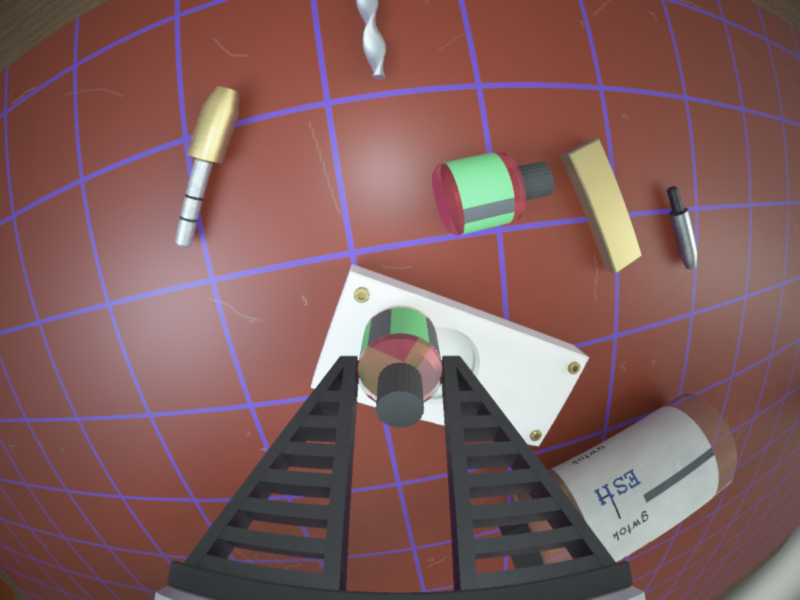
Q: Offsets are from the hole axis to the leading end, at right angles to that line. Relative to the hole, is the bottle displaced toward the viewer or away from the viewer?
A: Toward the viewer
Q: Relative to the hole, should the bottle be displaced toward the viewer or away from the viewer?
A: Away from the viewer
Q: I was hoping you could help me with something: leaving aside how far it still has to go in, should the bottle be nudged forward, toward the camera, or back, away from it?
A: back
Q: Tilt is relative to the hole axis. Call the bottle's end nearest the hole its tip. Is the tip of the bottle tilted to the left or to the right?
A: The tip is tilted to the right.
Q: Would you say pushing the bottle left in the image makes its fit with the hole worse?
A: Yes
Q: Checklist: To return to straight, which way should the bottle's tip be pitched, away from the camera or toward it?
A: The tip should be pitched 6° away from the camera.
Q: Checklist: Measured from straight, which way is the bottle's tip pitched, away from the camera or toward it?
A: The tip is pitched 6° toward the camera.
